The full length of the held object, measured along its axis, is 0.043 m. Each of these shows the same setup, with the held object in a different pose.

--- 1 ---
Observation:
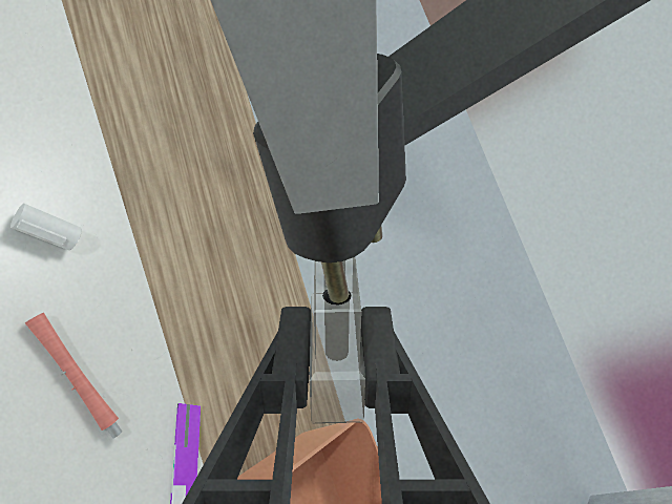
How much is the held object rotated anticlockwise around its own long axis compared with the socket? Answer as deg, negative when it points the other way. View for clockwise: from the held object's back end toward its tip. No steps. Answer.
-28.9
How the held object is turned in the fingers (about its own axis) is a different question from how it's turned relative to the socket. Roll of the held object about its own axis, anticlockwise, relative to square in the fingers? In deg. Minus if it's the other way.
-27.9
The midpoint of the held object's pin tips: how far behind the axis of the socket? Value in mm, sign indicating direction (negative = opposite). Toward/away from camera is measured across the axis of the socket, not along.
-2.5
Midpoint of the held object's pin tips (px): (357, 265)
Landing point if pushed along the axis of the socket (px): (357, 276)
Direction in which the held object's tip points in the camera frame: [0.14, 0.69, 0.71]

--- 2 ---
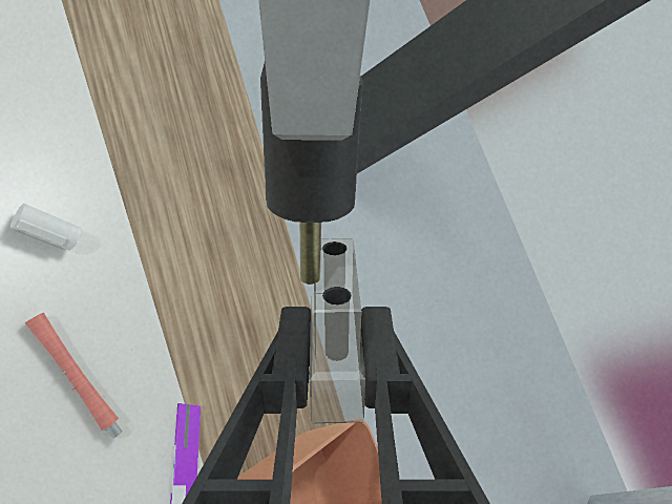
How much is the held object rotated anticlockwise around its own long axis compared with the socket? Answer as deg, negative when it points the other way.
2.2
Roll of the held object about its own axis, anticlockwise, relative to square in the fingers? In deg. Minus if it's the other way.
0.0
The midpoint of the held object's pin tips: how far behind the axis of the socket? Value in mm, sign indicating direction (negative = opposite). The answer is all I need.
0.7
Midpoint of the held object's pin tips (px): (309, 255)
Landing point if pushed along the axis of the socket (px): (309, 269)
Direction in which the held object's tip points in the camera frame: [-0.04, 0.84, 0.55]

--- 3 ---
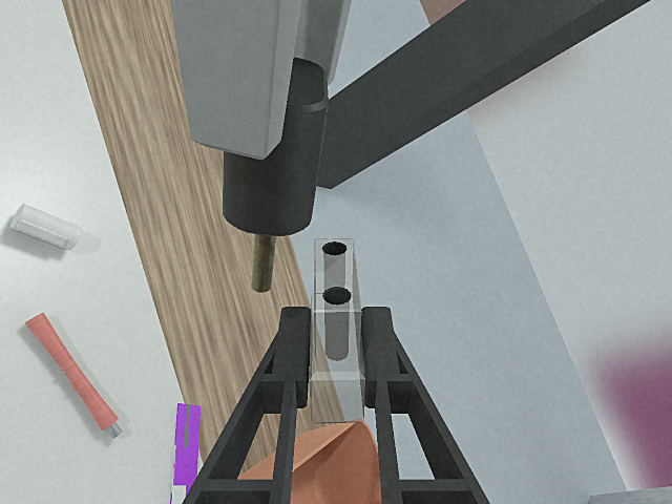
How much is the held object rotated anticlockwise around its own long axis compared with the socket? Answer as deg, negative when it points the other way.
0.4
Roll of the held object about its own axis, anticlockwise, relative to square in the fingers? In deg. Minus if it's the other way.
14.2
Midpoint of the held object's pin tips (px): (264, 261)
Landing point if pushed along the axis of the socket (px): (265, 270)
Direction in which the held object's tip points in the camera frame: [-0.15, 0.81, 0.57]

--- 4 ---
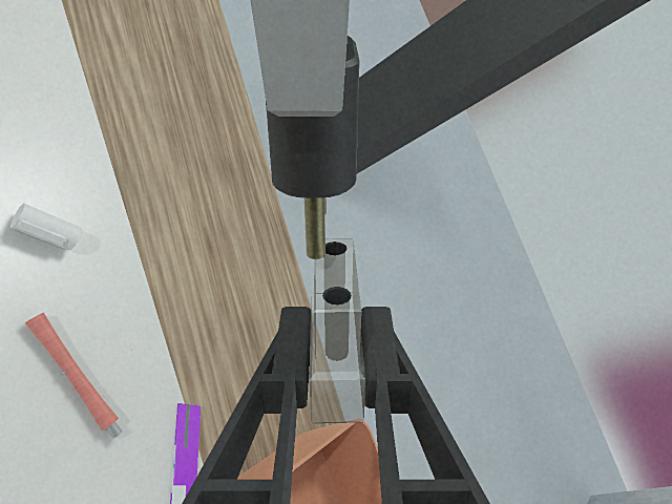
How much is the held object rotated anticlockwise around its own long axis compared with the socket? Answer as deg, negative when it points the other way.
-1.3
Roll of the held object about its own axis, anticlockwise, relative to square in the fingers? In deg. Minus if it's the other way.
0.6
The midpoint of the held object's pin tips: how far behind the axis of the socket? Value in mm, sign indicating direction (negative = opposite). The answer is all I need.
7.7
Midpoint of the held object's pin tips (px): (317, 233)
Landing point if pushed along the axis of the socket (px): (317, 252)
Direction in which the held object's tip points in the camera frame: [0.00, 0.83, 0.55]

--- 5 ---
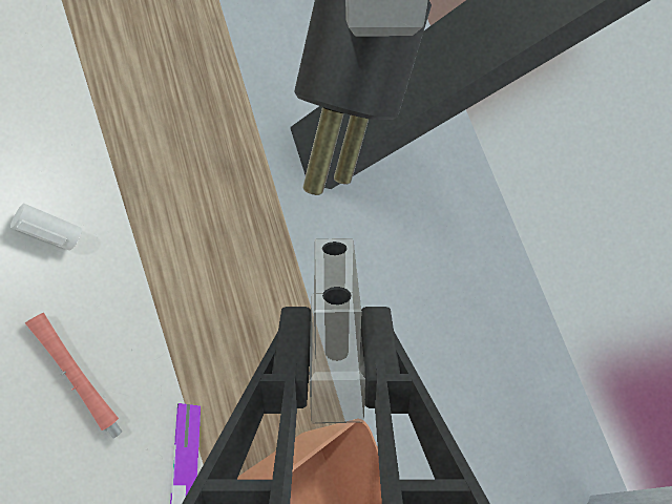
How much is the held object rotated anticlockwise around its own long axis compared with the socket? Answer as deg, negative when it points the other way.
-23.7
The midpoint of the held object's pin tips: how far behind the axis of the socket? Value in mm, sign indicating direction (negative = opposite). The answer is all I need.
6.2
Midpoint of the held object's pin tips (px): (328, 186)
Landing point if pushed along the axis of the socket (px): (328, 255)
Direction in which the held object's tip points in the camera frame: [-0.26, 0.90, 0.34]

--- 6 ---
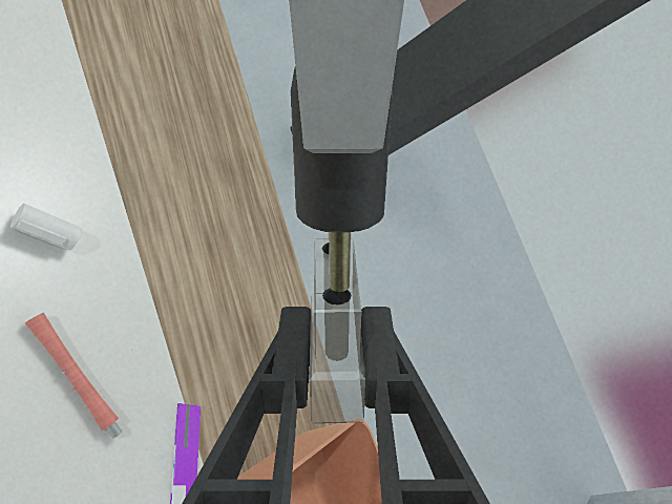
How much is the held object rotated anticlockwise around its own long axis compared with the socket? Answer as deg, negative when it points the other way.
0.0
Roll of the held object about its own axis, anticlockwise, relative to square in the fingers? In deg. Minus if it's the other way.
0.0
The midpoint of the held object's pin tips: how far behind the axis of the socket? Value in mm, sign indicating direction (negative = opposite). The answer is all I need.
0.0
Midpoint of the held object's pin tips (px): (338, 262)
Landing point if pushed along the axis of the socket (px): (338, 270)
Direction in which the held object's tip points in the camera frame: [-0.01, 0.83, 0.56]

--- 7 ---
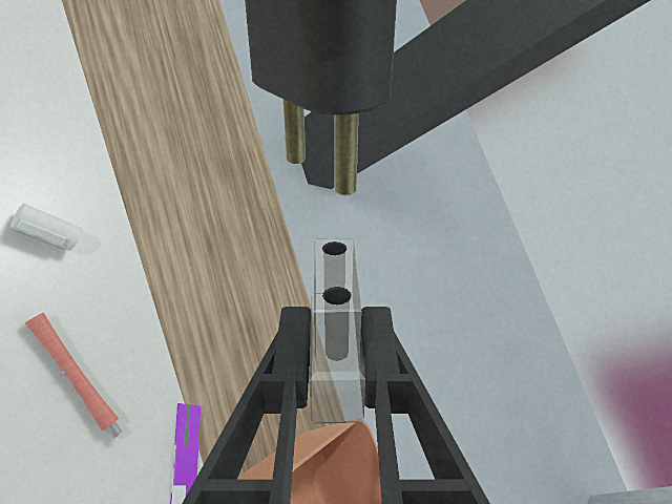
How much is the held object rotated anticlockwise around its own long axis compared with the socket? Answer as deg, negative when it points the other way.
33.3
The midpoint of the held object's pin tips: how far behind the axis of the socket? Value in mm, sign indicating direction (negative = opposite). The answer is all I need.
1.7
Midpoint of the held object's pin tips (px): (319, 175)
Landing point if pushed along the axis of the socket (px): (321, 266)
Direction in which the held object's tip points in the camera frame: [0.00, 0.83, 0.55]

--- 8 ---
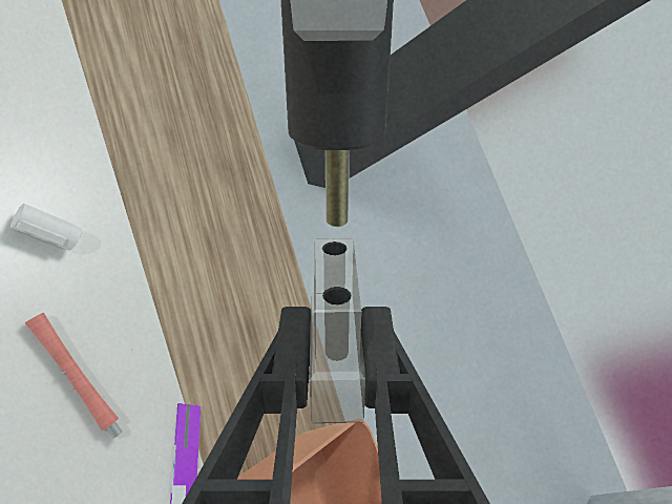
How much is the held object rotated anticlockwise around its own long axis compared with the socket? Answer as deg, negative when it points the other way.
0.0
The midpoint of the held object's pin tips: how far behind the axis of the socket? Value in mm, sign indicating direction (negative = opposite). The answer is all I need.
0.0
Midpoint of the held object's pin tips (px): (335, 200)
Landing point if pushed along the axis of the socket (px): (335, 270)
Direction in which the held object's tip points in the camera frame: [0.00, 0.83, 0.55]
